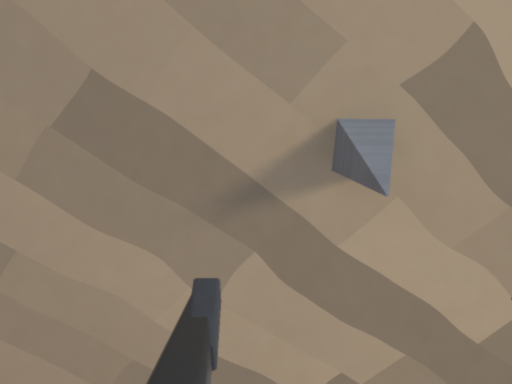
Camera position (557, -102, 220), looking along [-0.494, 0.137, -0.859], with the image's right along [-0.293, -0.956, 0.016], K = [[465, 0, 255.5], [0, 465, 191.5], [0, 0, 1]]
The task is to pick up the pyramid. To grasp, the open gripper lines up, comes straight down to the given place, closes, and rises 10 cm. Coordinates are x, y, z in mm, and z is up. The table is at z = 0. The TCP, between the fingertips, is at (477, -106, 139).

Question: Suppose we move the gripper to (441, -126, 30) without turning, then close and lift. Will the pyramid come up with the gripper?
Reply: Yes

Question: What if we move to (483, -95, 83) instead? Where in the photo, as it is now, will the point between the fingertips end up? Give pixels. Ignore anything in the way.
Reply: (294, 166)
